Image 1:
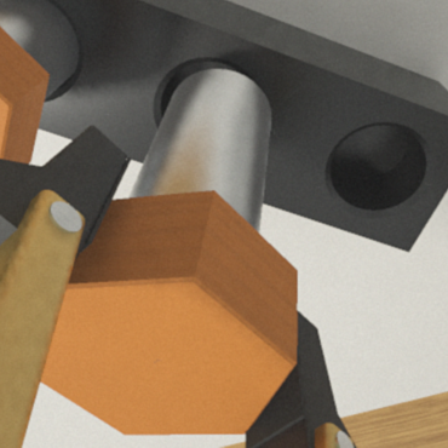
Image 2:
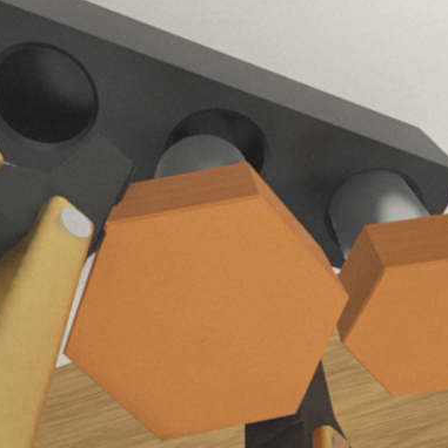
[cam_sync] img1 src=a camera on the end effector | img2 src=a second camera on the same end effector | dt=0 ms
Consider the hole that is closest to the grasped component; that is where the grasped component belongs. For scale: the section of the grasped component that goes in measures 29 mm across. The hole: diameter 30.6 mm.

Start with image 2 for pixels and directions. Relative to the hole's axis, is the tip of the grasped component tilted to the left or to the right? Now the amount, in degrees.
2.7° left
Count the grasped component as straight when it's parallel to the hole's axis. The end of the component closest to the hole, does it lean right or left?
It leans left.
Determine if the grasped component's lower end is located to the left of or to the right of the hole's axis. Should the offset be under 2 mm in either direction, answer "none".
left
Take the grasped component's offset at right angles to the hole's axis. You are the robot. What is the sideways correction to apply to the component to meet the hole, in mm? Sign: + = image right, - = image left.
+3.8 mm
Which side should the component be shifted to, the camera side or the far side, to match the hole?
The camera side, 3.7 mm.
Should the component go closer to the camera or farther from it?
Closer
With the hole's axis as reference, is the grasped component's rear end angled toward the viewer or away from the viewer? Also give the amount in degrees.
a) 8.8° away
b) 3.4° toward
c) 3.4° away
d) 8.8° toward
d
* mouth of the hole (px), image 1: [209, 112]
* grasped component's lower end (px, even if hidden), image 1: [221, 112]
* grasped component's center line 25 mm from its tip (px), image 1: [208, 162]
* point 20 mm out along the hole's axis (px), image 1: [202, 139]
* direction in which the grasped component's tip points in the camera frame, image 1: [0.09, -0.56, 0.82]
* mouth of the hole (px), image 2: [217, 159]
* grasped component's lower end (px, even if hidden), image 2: [203, 179]
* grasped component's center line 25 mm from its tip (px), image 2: [203, 205]
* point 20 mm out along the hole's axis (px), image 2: [215, 185]
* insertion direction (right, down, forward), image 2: [-0.03, -0.39, 0.92]
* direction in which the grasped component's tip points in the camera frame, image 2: [-0.09, -0.25, 0.96]
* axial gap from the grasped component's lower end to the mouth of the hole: 0.84 cm
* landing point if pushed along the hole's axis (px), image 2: [204, 168]
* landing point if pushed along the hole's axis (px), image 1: [223, 102]
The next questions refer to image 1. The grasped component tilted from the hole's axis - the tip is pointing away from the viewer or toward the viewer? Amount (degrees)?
9.1° toward
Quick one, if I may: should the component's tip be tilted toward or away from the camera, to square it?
Away
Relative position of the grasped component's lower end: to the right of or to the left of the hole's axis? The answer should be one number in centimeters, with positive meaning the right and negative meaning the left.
+0.33
